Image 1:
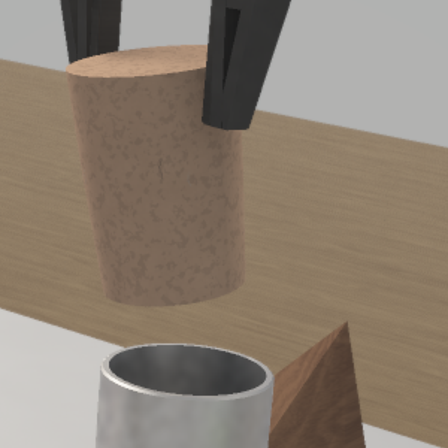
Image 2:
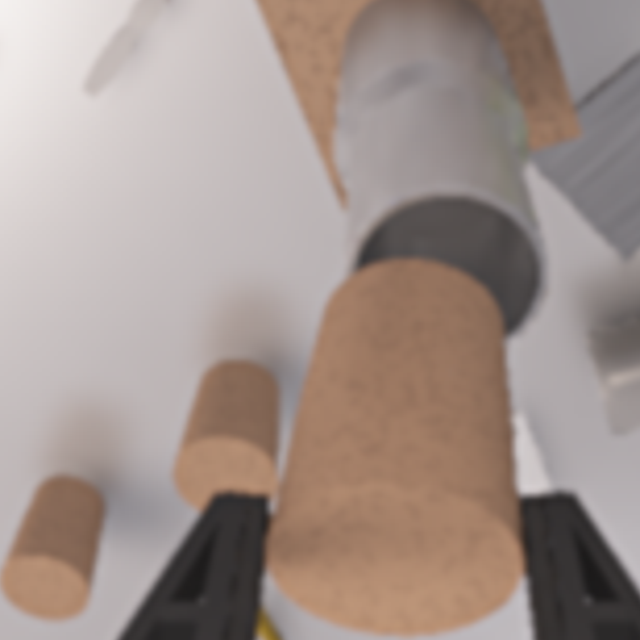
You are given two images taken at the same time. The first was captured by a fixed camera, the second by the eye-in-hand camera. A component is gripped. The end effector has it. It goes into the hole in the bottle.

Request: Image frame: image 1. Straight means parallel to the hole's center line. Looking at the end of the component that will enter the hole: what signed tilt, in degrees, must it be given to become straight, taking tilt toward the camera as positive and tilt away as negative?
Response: 2°
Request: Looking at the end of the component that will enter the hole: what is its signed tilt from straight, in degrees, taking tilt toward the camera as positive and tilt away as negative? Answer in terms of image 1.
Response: -2°
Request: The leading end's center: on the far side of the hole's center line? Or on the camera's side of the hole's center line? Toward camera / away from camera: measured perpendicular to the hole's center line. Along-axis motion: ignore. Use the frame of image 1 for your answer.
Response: Far side
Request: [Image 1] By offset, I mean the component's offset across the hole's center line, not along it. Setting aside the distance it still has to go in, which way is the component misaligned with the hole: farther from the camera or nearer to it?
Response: Farther
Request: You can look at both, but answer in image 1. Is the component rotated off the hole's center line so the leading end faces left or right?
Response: Right
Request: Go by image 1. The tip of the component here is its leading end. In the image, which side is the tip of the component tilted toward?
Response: Right
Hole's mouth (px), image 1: [187, 369]
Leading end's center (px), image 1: [174, 283]
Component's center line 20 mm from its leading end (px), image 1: [163, 171]
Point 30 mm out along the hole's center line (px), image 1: [201, 199]
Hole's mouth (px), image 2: [447, 281]
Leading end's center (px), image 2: [412, 332]
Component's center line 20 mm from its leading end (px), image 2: [403, 441]
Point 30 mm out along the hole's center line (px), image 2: [461, 404]
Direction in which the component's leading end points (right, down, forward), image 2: [0.06, -0.68, 0.73]
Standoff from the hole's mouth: 13.9 mm
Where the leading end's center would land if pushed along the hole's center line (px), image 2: [409, 280]
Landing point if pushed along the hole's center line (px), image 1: [168, 359]
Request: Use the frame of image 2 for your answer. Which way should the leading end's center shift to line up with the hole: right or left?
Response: Right
